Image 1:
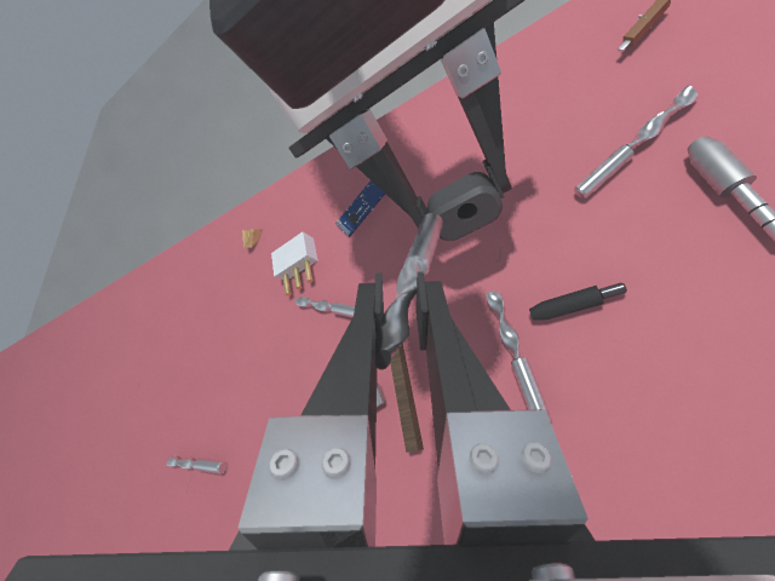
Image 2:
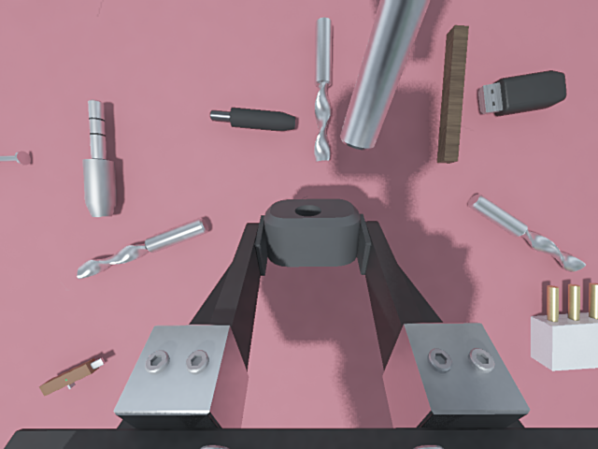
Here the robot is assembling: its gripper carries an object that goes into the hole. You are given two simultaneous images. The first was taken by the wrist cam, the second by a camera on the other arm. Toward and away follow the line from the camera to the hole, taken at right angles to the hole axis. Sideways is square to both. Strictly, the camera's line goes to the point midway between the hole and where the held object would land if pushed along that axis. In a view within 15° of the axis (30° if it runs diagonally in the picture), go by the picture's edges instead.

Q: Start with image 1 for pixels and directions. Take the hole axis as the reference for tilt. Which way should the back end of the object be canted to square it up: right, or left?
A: It should be canted right.

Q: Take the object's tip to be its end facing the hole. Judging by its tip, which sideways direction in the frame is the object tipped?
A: Right

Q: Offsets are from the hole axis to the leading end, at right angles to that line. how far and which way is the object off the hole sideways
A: 15.4 mm left

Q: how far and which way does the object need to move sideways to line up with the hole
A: 15.4 mm right

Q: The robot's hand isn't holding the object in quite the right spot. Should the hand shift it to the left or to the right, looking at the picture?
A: It should shift it to the right.

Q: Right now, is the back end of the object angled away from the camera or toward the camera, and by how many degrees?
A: Toward the camera, 6 degrees

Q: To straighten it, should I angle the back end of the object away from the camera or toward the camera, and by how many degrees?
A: Away from the camera, 6 degrees

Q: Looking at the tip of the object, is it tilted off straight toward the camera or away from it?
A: Away

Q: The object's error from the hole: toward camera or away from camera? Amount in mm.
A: Toward camera, 16.9 mm.
